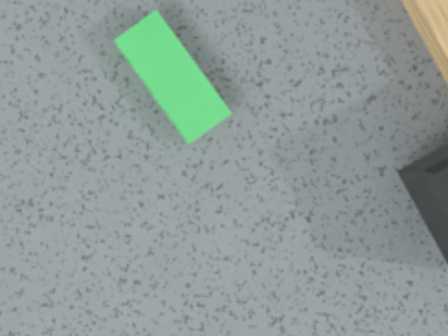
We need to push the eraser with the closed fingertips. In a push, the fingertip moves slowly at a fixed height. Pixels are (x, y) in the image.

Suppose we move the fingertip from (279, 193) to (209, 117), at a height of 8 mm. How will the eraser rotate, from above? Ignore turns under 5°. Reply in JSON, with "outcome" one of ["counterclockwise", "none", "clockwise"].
{"outcome": "none"}
